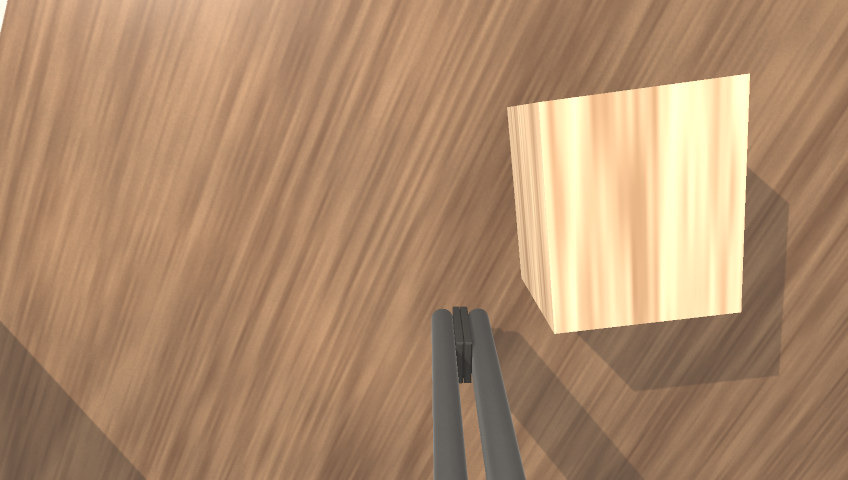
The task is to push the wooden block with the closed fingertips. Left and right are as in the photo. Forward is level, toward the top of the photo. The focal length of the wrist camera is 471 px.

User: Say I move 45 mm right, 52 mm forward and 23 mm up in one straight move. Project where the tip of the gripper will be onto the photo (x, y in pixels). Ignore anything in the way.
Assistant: [640, 179]

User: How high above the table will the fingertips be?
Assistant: 37 mm

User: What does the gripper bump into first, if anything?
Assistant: The wooden block
